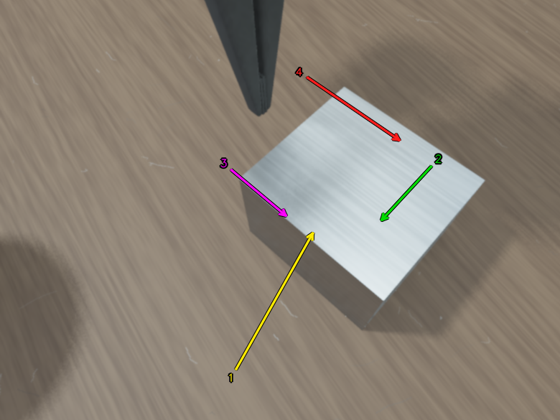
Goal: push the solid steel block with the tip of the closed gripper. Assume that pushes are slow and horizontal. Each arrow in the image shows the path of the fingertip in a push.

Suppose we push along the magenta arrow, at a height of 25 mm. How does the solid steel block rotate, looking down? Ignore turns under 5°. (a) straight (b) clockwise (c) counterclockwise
c
